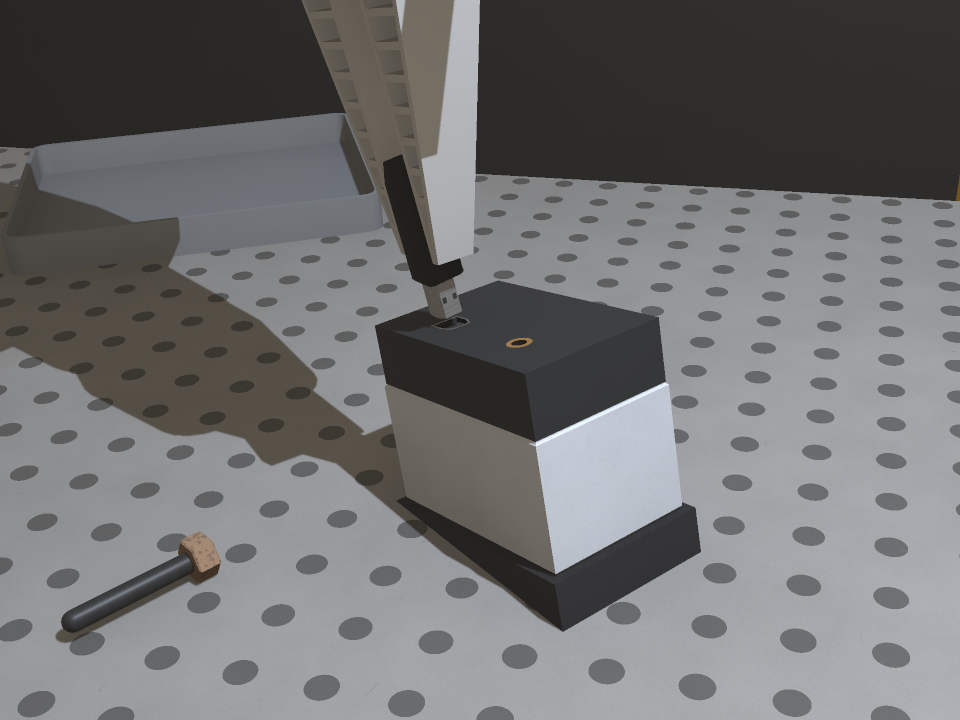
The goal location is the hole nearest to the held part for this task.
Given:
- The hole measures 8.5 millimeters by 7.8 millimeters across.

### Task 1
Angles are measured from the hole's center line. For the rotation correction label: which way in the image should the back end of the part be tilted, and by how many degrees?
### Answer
Right, 5°
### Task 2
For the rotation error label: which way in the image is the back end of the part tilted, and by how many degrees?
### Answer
Left, 5°
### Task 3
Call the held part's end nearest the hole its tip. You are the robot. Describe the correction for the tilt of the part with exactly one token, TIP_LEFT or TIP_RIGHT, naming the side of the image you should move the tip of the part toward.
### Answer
TIP_LEFT
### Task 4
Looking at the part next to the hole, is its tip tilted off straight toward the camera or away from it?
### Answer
Its tip is tilted off away from the camera.
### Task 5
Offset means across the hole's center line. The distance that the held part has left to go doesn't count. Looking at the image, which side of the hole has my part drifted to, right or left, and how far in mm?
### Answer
Left, 1 mm
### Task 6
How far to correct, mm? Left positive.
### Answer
-1 mm
